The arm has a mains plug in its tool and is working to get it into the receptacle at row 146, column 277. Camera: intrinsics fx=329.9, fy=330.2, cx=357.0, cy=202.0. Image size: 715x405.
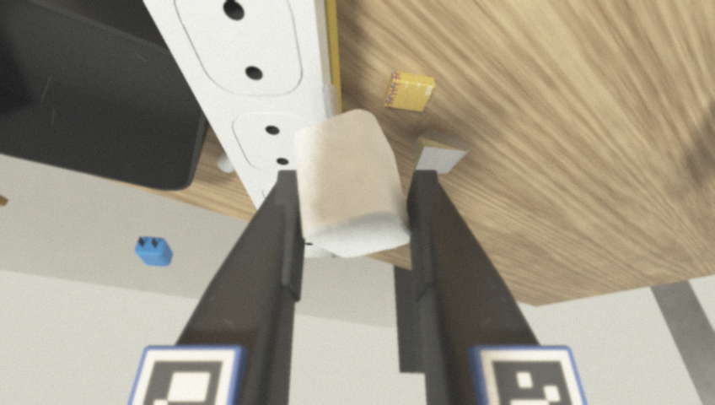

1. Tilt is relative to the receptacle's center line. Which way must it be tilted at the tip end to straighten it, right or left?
right

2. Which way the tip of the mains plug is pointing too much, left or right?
It points too much to the left.

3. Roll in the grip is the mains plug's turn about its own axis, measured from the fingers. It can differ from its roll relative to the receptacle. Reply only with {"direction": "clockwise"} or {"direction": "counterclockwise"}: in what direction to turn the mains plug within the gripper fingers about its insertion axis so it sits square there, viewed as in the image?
{"direction": "clockwise"}

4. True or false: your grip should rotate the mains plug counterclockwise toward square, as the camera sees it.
False

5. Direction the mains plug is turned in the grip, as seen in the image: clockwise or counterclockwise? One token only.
counterclockwise

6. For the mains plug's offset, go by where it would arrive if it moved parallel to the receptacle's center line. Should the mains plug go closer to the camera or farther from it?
Farther

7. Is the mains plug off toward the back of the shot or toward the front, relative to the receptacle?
Toward the front

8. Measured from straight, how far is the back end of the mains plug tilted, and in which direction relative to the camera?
5°, away from the camera

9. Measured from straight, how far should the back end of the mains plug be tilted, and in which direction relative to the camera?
5°, toward the camera

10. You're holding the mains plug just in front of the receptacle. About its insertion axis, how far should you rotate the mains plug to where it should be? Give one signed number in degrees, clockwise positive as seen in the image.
+20°

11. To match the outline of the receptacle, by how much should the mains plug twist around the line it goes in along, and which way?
Clockwise, 20°.

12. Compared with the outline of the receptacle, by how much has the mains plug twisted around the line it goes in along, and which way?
Anticlockwise, 20°.

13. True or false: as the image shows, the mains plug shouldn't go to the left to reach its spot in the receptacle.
False
